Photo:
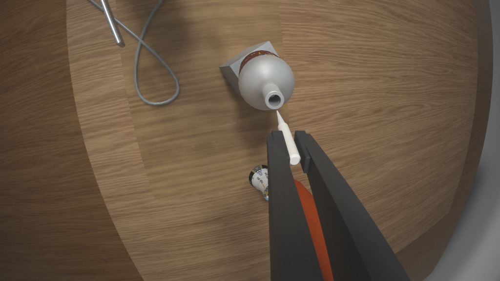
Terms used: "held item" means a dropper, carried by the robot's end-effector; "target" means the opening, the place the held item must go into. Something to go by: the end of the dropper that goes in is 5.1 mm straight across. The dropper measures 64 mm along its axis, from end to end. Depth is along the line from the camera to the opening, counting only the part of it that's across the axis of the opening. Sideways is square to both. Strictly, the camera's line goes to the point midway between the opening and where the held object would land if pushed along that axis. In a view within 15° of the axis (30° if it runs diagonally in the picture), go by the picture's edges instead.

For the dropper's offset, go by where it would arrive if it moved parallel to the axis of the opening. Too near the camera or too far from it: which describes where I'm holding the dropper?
Too far from it.

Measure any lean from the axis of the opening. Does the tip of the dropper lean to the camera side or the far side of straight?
It leans to the camera side, by 2°.

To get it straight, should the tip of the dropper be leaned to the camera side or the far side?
Lean it 2° to the far side.

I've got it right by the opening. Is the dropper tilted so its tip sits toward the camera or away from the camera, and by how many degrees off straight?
Tip toward the camera, 2°

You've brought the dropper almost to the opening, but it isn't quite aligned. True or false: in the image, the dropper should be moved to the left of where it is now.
False
